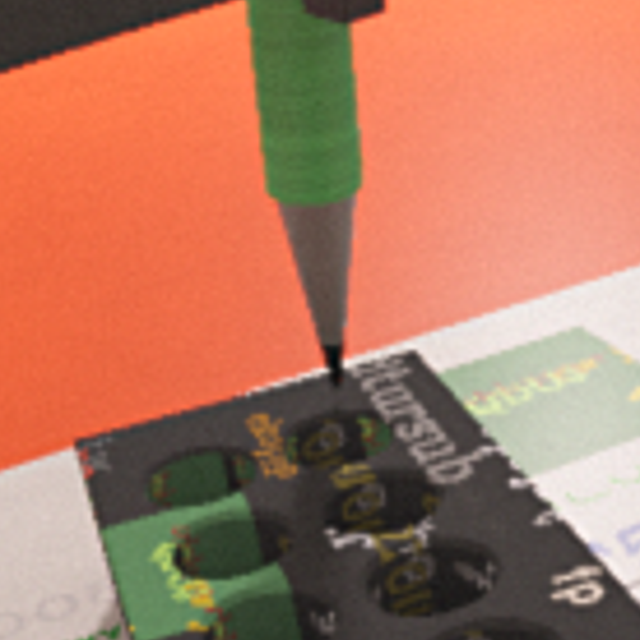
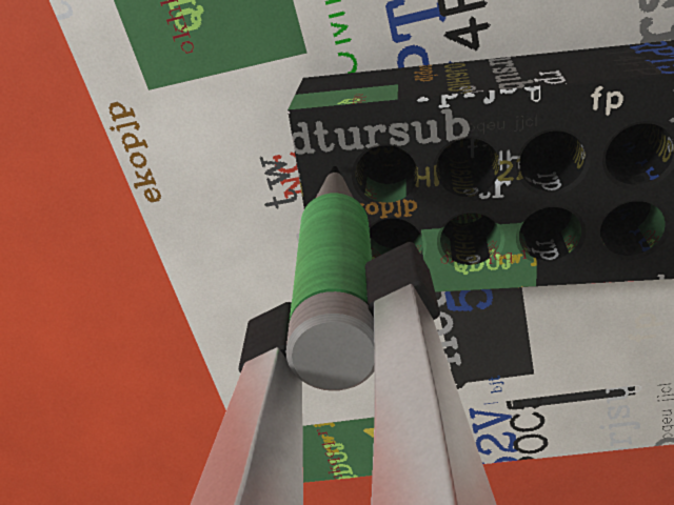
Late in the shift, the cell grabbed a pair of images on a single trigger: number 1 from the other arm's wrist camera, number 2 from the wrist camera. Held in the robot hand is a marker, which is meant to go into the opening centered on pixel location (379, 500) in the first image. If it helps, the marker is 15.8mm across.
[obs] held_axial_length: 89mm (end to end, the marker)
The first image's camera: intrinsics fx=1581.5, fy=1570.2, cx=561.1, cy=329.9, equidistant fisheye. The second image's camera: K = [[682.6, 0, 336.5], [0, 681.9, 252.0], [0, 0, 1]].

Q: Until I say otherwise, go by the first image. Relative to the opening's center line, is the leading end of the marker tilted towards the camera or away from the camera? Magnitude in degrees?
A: away, 5°
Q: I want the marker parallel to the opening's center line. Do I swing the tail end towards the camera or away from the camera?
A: away
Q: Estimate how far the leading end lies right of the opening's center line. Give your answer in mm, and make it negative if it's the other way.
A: -3
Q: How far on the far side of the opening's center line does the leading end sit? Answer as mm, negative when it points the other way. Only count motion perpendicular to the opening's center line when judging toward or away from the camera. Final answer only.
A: 37
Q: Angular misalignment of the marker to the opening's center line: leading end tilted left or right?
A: left
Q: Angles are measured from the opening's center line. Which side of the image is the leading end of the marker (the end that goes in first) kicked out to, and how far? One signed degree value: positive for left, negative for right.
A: 3°
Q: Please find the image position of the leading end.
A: (336, 386)
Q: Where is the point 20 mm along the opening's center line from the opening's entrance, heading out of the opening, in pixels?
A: (357, 380)
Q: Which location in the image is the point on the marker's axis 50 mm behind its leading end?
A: (307, 107)
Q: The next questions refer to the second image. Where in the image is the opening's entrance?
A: (468, 169)
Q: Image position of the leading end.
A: (334, 168)
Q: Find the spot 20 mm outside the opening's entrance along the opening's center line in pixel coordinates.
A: (474, 200)
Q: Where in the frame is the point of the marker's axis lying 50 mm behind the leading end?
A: (334, 250)
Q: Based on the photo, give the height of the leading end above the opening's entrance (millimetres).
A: 2 mm
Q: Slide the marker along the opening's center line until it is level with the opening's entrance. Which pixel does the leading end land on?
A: (335, 166)
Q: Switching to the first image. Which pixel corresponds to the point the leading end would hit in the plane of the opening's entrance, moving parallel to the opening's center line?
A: (338, 396)
